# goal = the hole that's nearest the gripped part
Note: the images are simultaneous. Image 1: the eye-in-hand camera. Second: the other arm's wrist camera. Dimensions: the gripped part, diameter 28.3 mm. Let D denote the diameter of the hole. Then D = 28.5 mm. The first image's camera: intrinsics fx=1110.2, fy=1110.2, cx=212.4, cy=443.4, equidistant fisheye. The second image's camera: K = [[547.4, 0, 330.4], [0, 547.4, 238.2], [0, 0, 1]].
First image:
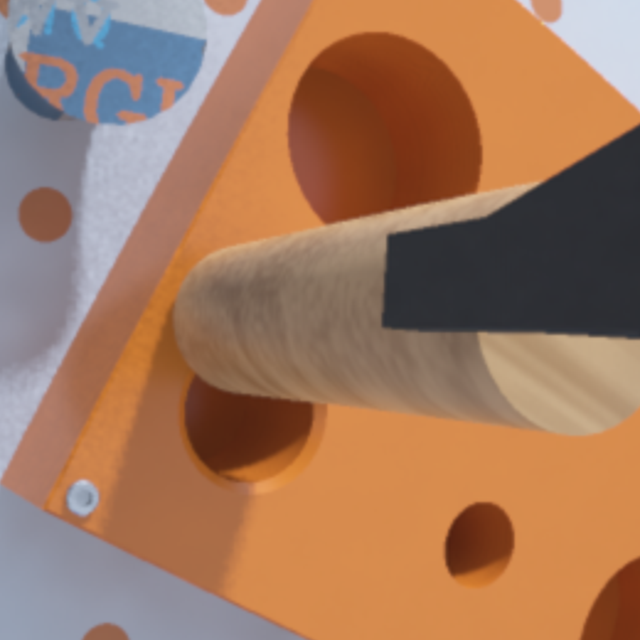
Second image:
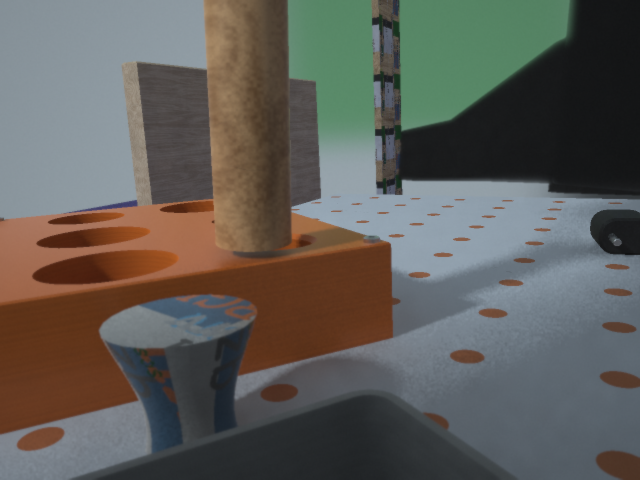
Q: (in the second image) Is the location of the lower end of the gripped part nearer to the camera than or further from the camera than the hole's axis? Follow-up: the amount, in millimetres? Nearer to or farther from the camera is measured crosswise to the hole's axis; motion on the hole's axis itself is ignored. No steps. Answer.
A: Nearer, 17 mm
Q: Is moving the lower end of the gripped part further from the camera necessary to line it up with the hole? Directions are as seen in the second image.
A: Yes
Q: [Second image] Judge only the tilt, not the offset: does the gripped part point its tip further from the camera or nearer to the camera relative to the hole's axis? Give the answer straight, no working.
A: Further
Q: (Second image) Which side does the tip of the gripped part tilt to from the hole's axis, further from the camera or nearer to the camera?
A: Further
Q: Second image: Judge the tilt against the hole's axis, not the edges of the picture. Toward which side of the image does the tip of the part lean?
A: Left
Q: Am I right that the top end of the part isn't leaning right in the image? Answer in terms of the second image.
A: No
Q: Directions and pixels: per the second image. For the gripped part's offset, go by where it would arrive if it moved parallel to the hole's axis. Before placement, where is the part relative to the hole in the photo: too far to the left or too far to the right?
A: It's too far to the left.
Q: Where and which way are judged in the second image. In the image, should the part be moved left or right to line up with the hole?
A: Right
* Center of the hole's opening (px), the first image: [255, 412]
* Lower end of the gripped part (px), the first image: [243, 319]
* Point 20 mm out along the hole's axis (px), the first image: [301, 420]
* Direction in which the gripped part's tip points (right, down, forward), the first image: [-0.33, -0.09, 0.94]
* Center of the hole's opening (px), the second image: [277, 241]
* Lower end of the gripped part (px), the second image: [254, 241]
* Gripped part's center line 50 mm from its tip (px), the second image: [249, 104]
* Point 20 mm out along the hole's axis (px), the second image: [274, 192]
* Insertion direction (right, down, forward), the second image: [0.04, 0.98, 0.20]
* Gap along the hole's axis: 4 mm
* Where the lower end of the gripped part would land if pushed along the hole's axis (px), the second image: [254, 252]
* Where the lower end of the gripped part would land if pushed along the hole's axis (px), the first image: [235, 319]
